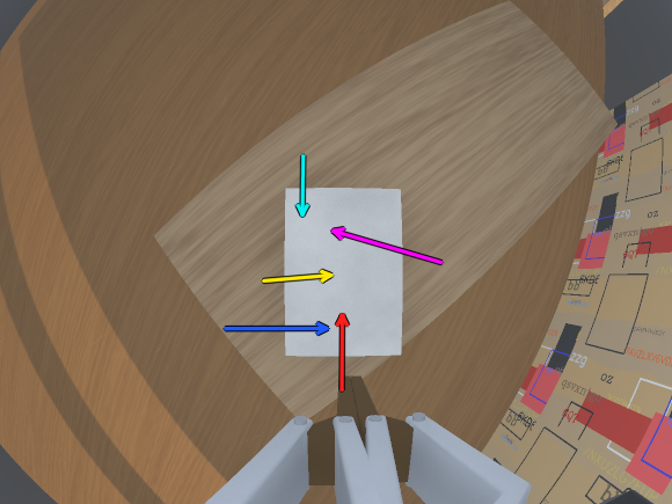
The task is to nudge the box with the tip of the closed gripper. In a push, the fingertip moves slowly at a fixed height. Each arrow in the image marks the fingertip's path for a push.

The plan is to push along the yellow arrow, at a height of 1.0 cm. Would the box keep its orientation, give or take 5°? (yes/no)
yes
